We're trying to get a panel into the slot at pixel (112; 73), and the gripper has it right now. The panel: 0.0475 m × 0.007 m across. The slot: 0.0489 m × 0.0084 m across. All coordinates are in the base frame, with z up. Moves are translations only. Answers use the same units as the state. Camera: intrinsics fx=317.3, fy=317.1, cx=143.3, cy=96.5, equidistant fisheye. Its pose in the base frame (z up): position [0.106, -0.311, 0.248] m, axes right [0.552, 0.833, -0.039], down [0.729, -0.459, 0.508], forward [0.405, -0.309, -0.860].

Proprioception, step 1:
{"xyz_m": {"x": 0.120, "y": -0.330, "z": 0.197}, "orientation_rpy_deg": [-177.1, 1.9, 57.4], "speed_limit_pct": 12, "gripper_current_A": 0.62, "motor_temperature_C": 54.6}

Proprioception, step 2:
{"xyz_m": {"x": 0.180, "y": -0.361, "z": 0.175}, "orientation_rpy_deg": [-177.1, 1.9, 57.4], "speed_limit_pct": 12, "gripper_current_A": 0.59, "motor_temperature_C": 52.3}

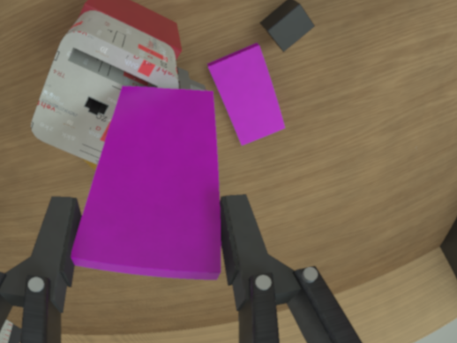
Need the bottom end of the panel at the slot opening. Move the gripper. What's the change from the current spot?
{"x": -0.024, "y": -0.019, "z": -0.004}

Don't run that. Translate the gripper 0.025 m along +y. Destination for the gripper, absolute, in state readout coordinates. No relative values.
{"x": 0.180, "y": -0.336, "z": 0.175}
